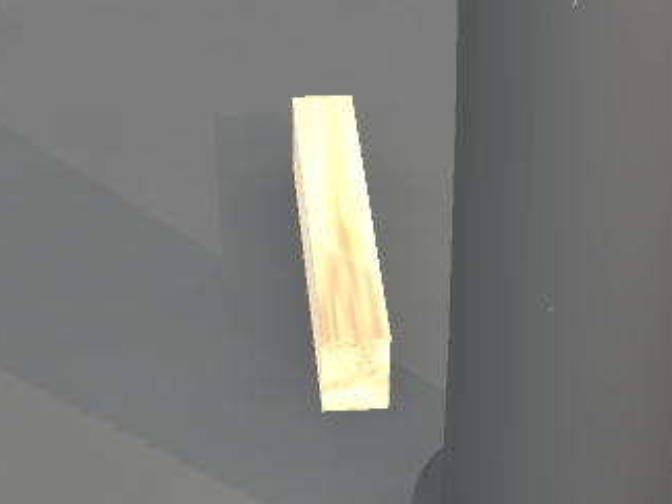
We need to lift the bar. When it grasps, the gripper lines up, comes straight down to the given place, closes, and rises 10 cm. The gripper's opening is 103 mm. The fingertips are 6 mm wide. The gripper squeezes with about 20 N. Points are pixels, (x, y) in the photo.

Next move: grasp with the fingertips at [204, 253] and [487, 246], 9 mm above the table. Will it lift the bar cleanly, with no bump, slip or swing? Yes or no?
Yes
